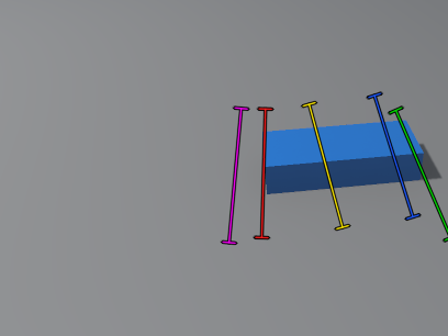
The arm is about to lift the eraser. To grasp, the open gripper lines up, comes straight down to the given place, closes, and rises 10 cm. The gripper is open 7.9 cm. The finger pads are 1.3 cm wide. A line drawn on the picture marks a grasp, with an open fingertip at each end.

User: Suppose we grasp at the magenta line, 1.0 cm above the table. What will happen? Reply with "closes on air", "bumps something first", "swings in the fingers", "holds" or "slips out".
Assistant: closes on air
